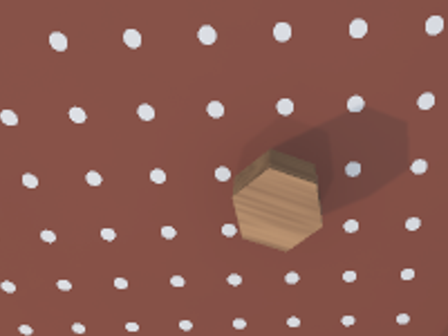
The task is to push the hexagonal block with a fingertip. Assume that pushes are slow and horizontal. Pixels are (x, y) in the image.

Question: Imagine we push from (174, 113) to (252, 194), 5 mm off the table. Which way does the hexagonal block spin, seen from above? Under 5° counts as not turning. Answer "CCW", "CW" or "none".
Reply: CCW
